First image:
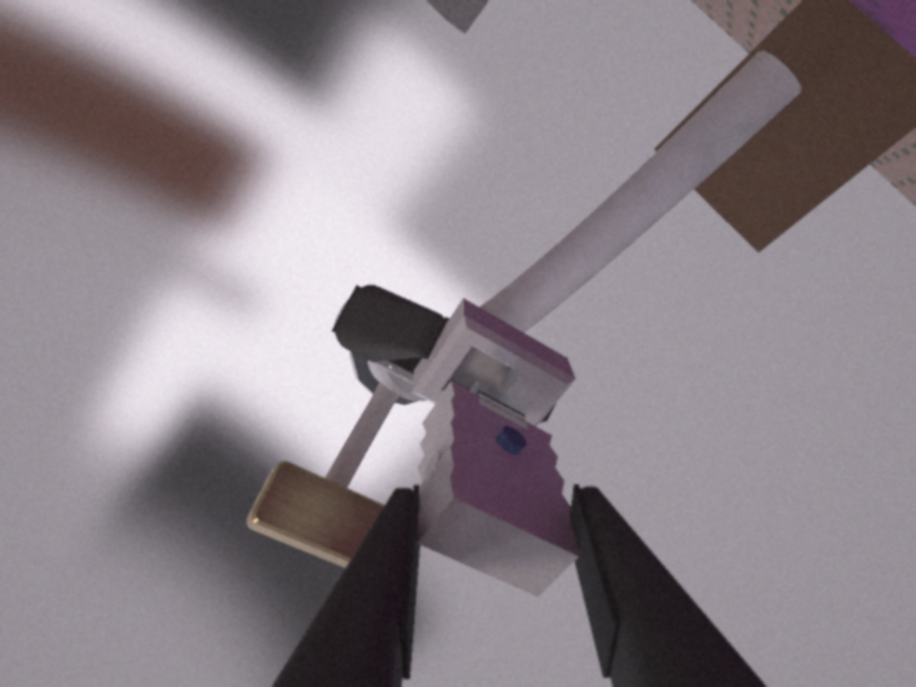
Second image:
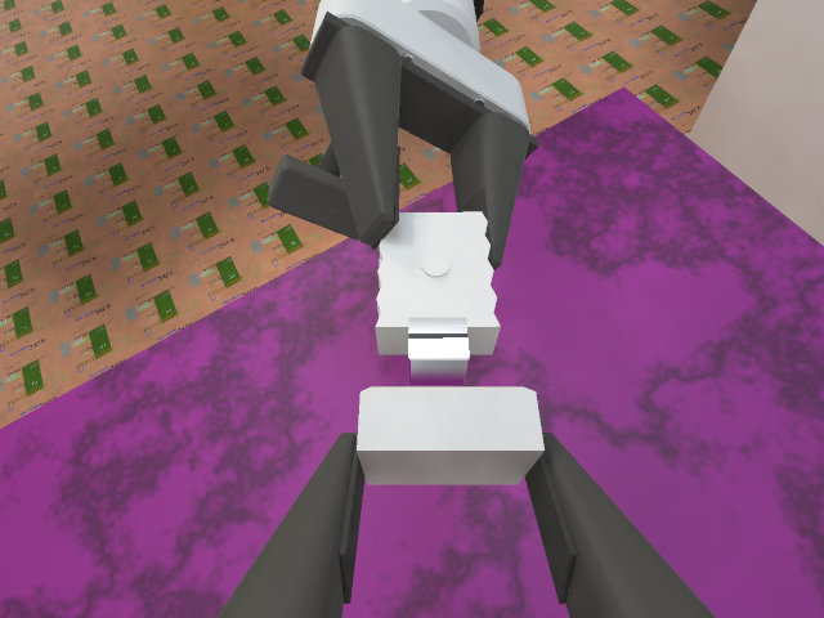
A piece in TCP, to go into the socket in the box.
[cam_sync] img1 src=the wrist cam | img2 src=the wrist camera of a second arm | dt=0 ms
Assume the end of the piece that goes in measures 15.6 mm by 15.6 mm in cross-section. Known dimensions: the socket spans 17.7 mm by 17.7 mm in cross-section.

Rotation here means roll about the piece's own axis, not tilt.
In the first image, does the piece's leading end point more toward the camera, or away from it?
Away

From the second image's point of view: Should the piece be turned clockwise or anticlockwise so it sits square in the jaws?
Clockwise

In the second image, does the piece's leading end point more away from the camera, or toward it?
Toward
